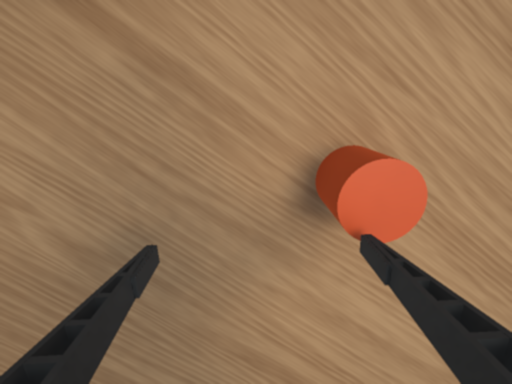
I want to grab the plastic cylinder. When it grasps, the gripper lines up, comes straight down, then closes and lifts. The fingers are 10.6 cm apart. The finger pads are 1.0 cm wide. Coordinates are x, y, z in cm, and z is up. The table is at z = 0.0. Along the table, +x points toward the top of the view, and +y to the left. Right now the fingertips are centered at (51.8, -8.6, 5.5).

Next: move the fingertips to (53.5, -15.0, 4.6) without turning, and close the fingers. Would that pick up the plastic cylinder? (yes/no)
yes
